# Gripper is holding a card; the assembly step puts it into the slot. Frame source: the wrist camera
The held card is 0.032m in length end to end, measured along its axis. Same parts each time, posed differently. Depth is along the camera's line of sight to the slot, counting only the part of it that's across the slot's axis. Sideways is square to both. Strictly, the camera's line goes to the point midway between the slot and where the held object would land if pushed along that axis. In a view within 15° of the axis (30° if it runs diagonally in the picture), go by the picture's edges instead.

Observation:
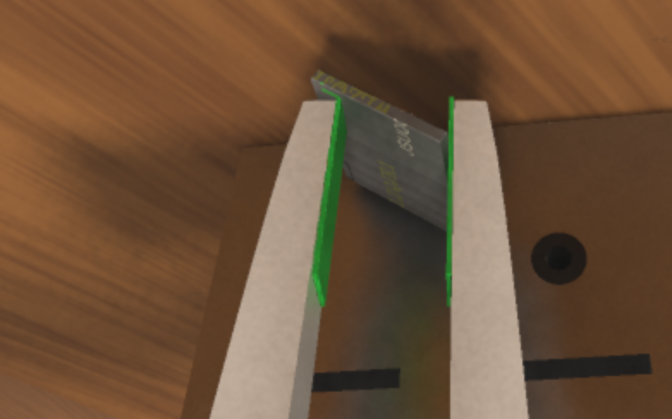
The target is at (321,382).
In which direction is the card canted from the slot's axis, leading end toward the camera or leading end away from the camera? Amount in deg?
Away, 6°

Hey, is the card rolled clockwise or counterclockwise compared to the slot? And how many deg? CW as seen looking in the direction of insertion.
Clockwise, 31°

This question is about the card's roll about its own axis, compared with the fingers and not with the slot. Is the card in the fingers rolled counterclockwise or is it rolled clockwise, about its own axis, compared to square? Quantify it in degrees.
Clockwise, 31°

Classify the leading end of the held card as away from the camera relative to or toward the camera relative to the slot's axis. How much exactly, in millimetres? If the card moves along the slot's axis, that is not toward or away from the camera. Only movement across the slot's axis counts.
Away, 21.1 mm

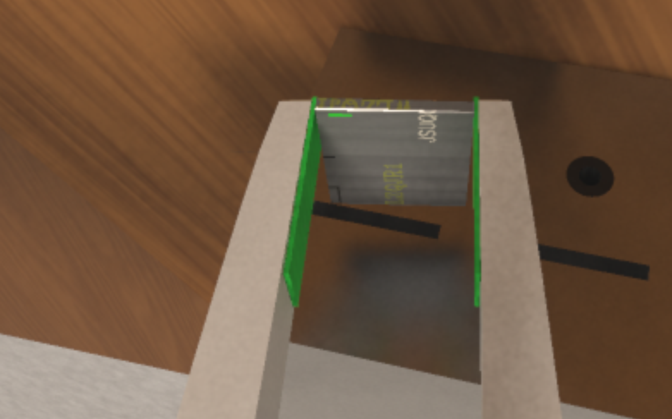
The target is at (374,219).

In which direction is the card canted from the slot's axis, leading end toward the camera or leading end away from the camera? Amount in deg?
Away, 6°

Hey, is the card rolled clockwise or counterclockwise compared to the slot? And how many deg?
Counterclockwise, 12°

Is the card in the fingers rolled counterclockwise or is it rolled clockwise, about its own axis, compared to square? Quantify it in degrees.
0°

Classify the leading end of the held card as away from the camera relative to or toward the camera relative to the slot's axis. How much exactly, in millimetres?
Toward, 2.1 mm

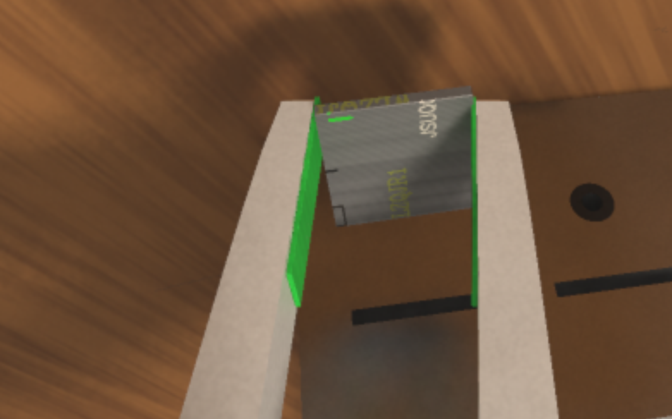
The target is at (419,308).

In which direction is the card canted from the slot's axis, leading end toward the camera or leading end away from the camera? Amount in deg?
Away, 2°

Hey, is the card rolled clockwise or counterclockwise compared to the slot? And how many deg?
Clockwise, 1°

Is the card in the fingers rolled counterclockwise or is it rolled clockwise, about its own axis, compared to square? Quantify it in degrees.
Counterclockwise, 9°

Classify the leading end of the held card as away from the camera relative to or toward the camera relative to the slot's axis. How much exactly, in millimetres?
Away, 7.9 mm

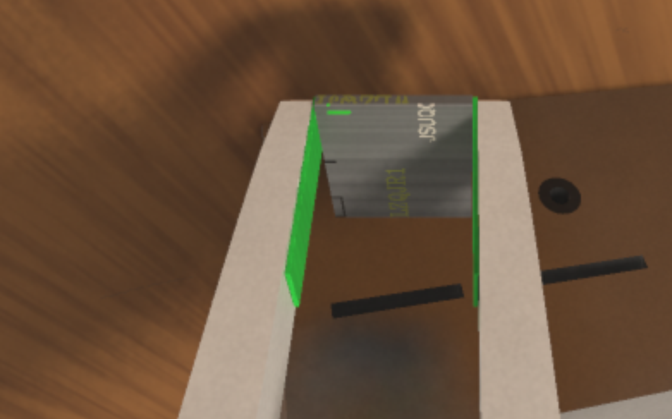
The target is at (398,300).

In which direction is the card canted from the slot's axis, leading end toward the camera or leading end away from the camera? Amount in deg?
Away, 5°

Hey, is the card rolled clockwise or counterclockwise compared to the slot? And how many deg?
Clockwise, 14°

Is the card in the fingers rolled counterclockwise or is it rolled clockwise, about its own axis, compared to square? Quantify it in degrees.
0°

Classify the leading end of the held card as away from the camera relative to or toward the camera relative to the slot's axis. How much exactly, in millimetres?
Away, 5.4 mm

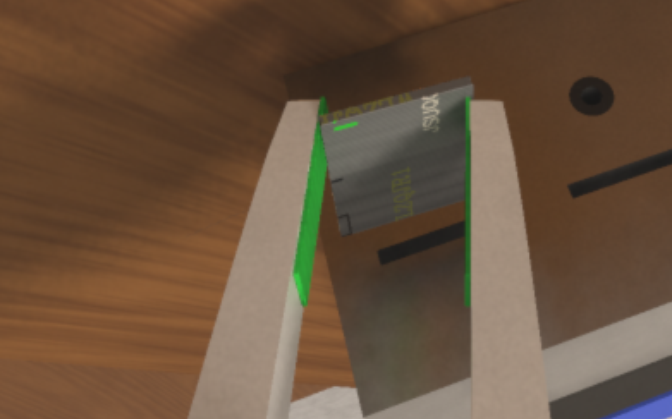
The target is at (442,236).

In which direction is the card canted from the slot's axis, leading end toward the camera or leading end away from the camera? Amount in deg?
Toward, 8°

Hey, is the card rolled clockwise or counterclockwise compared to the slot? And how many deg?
Counterclockwise, 1°

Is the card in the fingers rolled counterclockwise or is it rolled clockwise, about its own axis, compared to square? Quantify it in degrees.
Counterclockwise, 19°
